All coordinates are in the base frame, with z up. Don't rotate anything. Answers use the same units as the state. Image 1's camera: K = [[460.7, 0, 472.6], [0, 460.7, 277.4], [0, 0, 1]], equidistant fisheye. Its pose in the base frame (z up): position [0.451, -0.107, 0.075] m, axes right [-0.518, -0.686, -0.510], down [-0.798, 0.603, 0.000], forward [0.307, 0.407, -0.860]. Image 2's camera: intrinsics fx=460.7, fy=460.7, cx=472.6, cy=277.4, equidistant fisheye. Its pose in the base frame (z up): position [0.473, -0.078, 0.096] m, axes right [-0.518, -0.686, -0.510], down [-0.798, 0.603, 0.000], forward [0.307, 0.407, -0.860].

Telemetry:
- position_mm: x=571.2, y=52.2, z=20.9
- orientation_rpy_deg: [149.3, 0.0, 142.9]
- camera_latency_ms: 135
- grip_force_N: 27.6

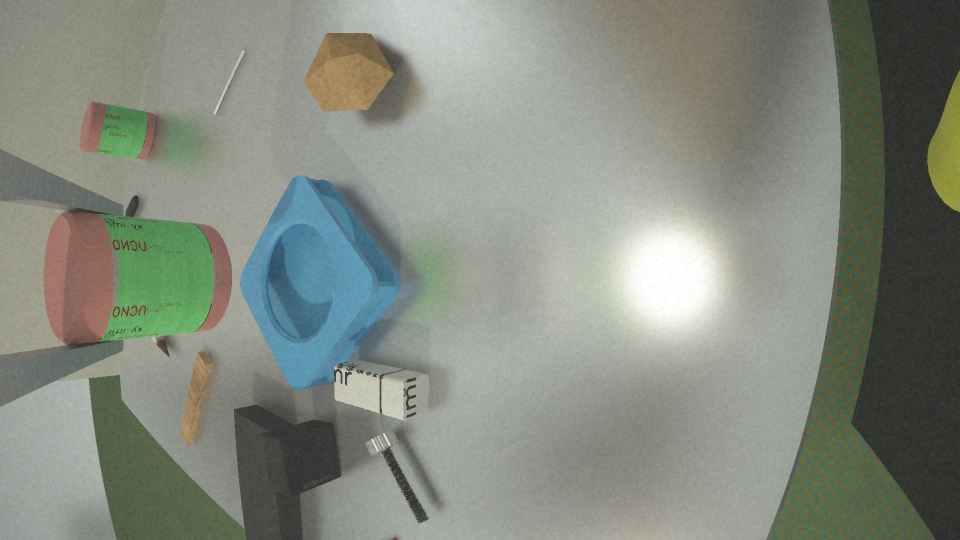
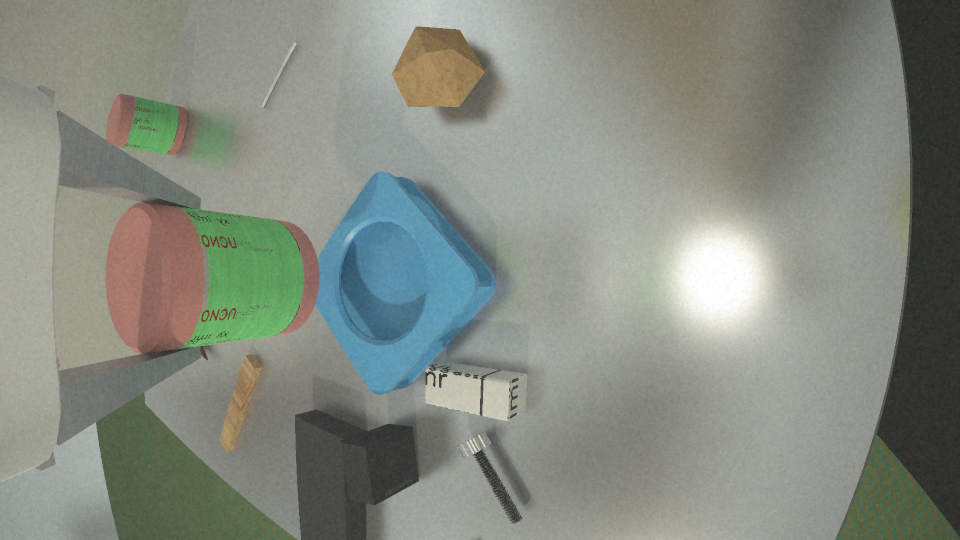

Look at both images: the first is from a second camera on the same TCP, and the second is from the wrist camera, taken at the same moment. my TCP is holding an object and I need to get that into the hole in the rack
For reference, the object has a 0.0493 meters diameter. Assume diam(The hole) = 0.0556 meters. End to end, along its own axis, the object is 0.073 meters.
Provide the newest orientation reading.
[149.3, 0.0, 142.9]
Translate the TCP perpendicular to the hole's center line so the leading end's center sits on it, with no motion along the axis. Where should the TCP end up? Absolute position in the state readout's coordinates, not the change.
x=555.9, y=34.5, z=20.9
